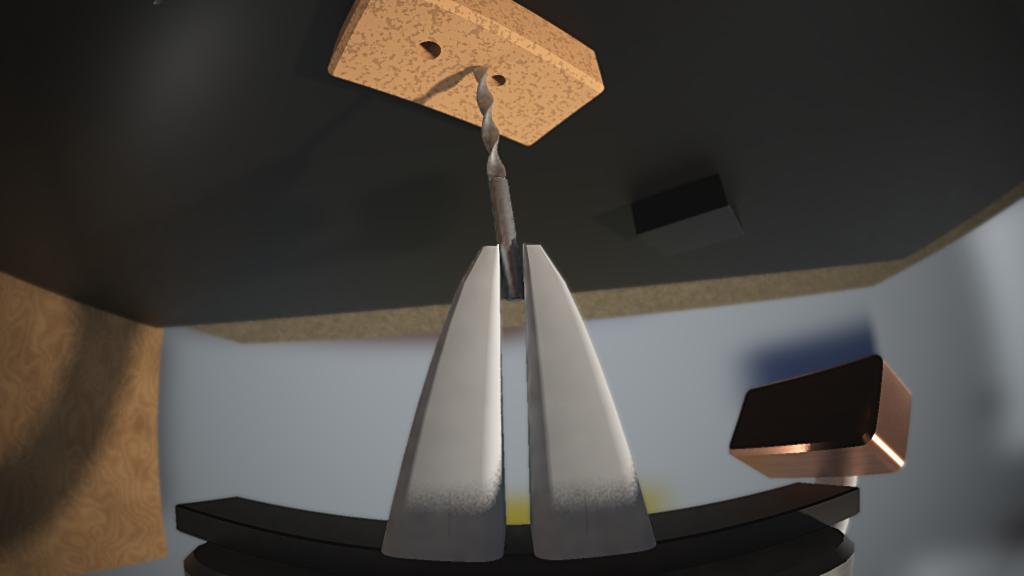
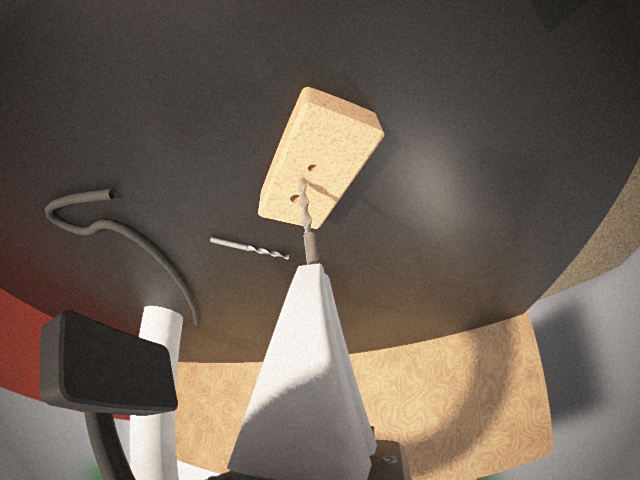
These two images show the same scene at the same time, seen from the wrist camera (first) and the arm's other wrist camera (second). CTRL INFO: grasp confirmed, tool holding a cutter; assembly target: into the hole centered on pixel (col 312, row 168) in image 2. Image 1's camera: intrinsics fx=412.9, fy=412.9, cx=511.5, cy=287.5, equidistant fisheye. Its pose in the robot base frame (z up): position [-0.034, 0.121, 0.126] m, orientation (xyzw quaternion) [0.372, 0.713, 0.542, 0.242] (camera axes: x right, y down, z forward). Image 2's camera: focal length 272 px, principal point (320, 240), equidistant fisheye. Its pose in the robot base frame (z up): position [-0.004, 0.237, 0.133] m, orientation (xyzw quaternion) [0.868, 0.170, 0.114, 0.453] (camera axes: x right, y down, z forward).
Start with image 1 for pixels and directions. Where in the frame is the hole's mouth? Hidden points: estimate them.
(497, 80)
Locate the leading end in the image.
(480, 68)
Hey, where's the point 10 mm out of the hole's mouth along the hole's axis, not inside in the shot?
(499, 108)
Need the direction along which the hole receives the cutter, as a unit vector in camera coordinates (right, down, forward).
[-0.06, -0.95, 0.30]
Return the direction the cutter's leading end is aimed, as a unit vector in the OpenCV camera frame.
[-0.15, -0.97, 0.18]
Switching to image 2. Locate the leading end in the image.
(301, 180)
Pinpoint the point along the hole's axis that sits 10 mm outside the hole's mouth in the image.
(313, 184)
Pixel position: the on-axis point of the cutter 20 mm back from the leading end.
(306, 212)
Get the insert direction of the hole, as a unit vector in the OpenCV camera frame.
[-0.04, -0.82, 0.56]
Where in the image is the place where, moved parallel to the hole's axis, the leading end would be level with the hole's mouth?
(301, 178)
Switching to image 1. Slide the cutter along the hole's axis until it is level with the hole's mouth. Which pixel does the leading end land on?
(480, 64)
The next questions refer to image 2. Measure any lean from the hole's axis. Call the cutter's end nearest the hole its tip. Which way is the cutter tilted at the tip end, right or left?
Left
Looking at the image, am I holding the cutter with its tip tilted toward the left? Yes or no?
Yes
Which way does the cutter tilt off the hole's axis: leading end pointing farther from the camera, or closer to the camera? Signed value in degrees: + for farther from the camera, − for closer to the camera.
+6.7
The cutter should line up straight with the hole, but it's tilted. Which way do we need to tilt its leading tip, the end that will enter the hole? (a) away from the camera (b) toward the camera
b
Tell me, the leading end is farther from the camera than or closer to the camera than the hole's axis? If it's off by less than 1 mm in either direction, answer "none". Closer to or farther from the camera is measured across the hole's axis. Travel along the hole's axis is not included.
Farther
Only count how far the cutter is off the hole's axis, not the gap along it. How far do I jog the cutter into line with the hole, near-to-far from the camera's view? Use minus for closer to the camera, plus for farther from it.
-6 mm
